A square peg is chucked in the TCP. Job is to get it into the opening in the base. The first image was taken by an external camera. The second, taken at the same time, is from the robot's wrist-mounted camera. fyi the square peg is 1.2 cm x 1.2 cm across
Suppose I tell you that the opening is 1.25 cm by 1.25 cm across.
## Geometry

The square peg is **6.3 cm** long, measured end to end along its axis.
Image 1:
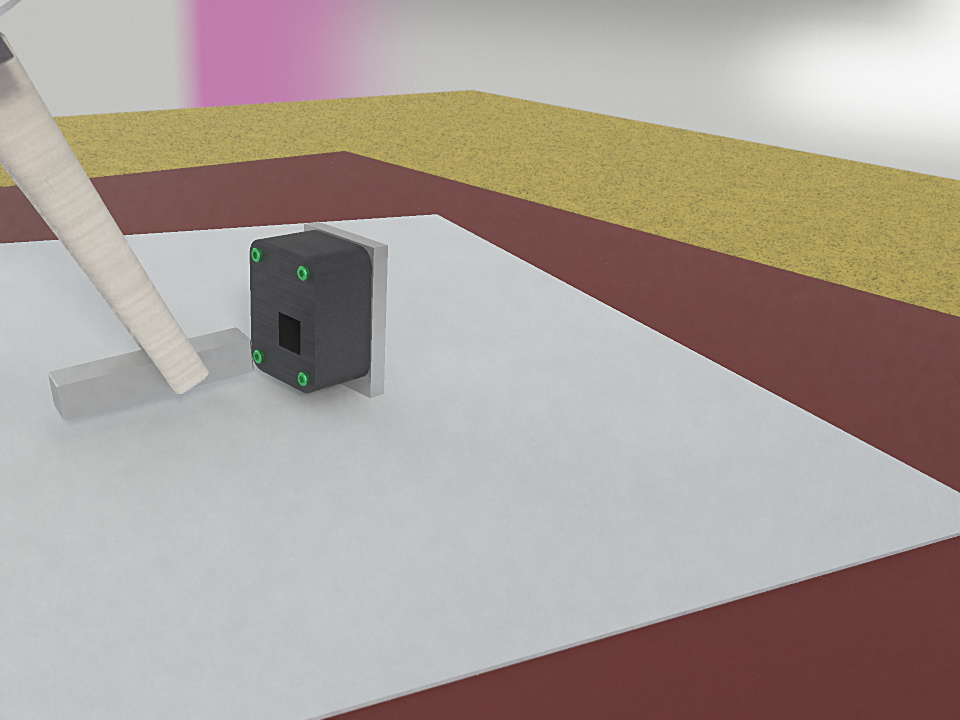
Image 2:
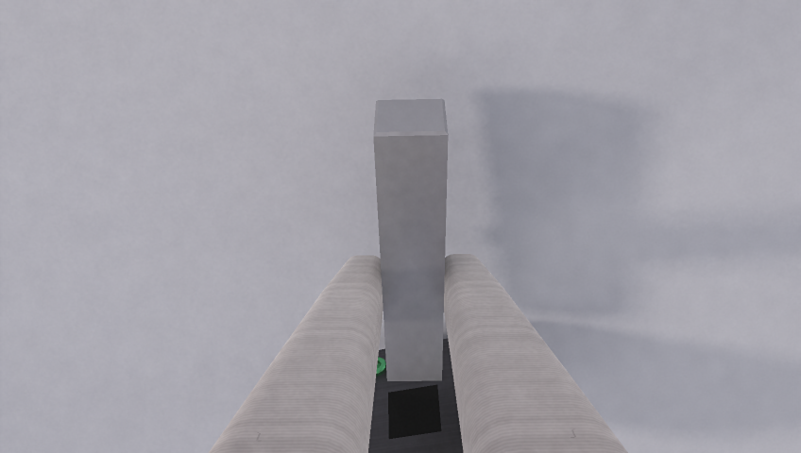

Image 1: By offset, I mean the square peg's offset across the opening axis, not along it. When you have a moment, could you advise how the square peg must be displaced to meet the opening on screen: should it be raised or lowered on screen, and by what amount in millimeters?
Raised, 2 mm
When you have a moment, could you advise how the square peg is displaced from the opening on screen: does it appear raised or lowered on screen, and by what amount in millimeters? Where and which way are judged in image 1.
Lowered, 2 mm
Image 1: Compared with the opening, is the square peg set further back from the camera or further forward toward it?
Further back
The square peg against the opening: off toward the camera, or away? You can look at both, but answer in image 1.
away
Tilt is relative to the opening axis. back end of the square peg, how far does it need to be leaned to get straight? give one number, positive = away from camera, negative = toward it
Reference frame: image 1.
-13°
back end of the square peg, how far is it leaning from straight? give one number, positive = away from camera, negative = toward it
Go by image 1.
+13°
